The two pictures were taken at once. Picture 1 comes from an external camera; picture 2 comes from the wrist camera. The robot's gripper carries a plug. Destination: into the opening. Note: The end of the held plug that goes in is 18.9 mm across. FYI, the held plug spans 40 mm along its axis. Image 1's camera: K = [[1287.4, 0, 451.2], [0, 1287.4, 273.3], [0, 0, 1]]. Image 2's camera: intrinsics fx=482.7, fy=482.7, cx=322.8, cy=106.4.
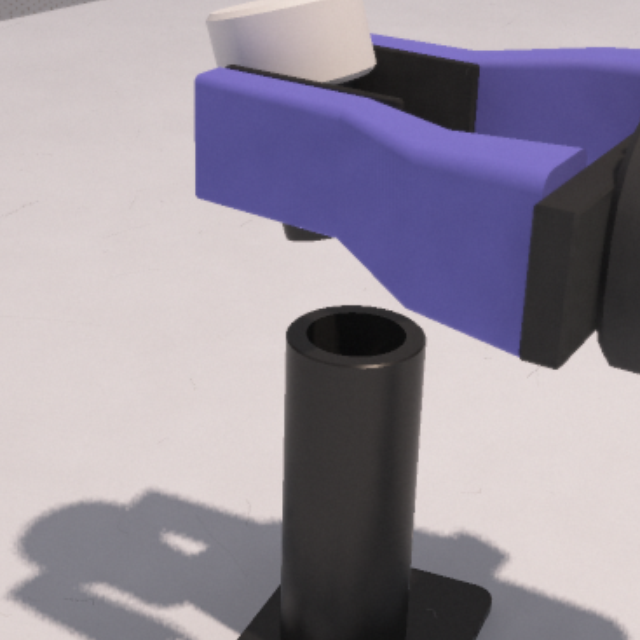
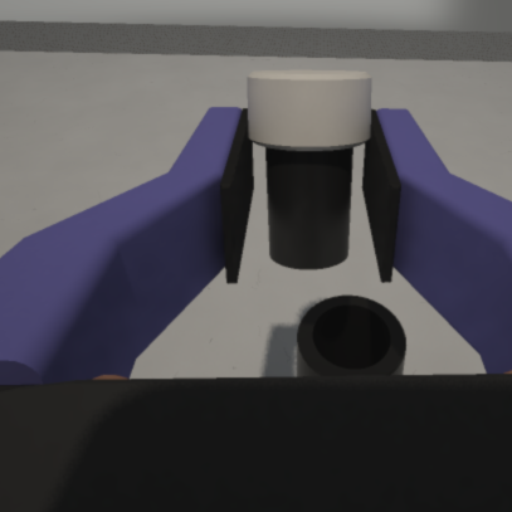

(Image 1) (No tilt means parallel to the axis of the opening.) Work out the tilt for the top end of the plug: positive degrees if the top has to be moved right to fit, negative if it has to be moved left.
+14.8°
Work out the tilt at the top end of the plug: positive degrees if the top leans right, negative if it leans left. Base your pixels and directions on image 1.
-14.8°
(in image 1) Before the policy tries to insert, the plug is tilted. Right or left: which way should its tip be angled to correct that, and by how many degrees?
Left, 14.8 degrees
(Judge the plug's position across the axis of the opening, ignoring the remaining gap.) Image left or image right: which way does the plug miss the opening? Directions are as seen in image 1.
Image left
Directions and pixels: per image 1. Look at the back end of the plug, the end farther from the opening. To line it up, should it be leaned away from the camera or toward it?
Toward it
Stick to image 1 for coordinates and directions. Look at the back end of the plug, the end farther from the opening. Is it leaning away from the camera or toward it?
Away
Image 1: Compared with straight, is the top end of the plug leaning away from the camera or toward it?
Away
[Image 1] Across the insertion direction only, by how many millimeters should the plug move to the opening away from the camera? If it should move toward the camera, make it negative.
+10 mm
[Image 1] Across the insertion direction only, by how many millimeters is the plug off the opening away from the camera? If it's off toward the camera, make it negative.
-10 mm
